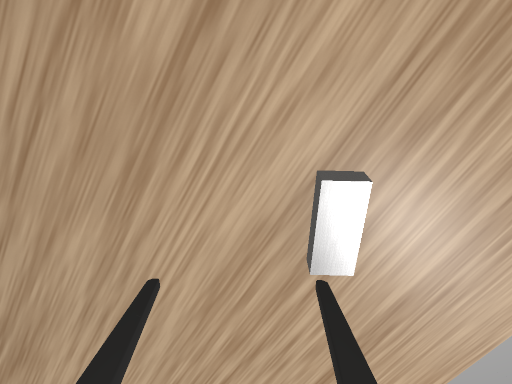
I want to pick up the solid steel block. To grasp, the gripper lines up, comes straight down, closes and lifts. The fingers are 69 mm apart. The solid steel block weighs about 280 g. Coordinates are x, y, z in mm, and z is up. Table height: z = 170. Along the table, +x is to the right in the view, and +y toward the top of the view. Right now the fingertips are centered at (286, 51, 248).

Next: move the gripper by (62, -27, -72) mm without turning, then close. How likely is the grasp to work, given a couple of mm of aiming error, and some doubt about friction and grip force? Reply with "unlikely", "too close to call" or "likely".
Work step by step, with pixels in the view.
Open fingertips: (284, 241) and (384, 242)
Their height above the table: 5 mm
Way in: clear.
The fingers overlap it by 11 mm from their tips.
Width at the pads: 29 mm
Once gripped, the pads press on it head-on.
Weight: about 280 g
Center of mass: (335, 224), 15 mm horizontally from the middle of where it's gripped
The pads can hold that.
Answer: likely

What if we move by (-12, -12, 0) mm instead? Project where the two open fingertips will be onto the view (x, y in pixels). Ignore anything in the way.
(136, 303) and (286, 305)
